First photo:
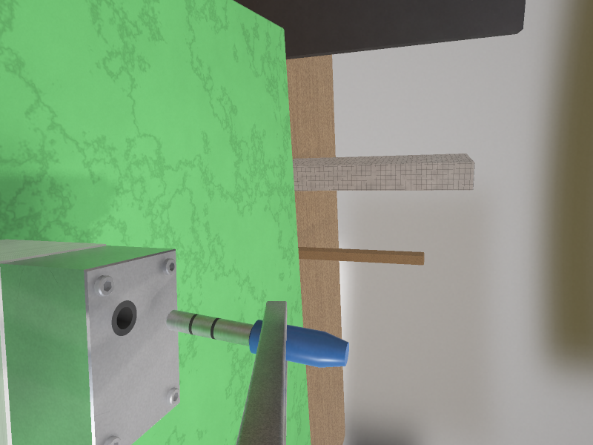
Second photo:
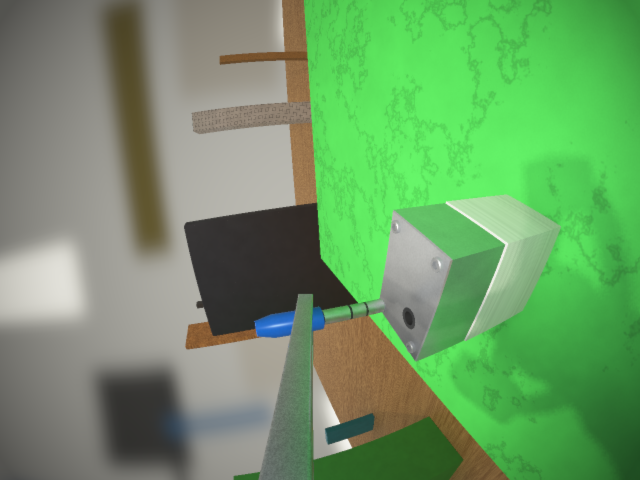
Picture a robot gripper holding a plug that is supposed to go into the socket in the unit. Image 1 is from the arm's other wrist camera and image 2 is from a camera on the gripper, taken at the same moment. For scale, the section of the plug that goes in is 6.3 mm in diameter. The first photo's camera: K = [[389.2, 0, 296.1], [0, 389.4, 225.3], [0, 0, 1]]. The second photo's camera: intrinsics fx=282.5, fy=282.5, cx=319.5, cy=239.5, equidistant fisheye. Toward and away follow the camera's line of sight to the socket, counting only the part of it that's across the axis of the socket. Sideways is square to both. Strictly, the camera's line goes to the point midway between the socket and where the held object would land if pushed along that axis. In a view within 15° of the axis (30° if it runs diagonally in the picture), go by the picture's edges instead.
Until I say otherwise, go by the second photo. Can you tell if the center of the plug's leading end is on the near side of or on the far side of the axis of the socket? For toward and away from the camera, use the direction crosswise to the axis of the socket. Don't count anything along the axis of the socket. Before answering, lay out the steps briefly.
The second photo: tip at [382, 304], socket at [408, 318]
The first photo: tip at [169, 319], socket at [124, 318]
Let g be the gap along the axis, d the offset away from the second photo's camera, and s the offset downward in the second photo
s ≈ -9.4 mm
In the second photo it looks 9.5 mm out along the axis: 0.87 g + 0.49 d + 0.02 s = 9.5
In the first photo it looks -1.2 mm across the axis (down is positive): -0.96 d - 0.29 s = -1.2
Solving: g = 8.8 mm, d = 4.1 mm
Answer: Far side
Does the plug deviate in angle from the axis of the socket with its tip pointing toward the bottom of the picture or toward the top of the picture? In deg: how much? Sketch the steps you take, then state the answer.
Tip at [382, 304]
50 mm back along its center line: [273, 326]
If it were straight, that would be at [274, 331]
The difference has a component of 4.8 px toward the top of the picture
At about 2.42 px/mm, that's 4.8 / 2.42 = 2.0 mm
Its back end leans asin(2.0 / 50) = 2° that way, so its tip points toward the bottom of the picture
Answer: Down, 2°
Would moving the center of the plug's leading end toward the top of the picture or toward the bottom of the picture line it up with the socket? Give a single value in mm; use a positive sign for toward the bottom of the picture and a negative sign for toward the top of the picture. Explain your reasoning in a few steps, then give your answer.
Tip at [382, 304], socket at [408, 318]
Gap along the axis ≈ 8.8 mm
Pushed straight in, it lands at [399, 300]
Its miss has a component of 20.0 px toward the top of the picture
Scale that way ≈ 2.14 px/mm
Offset = 20.0 / 2.14 = 9.3 mm
Answer: 9.3
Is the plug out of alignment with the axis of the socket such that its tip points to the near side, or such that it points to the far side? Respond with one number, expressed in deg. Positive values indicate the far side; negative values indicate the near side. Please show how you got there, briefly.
If it were straight, the plug would be seen about 65° from end-on
It's seen about 62° from end-on
Its back end leans 65 - 62 = 3° to the near side, so its tip points to the far side
Answer: 3
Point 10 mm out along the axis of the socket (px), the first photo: [152, 321]
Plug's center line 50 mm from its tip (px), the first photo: [321, 349]
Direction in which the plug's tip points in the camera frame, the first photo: [-0.95, -0.10, 0.30]
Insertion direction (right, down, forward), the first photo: [-0.95, -0.02, 0.30]
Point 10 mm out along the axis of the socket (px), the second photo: [389, 324]
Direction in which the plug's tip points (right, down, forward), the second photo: [0.95, -0.10, 0.30]
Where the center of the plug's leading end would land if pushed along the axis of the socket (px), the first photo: [146, 316]
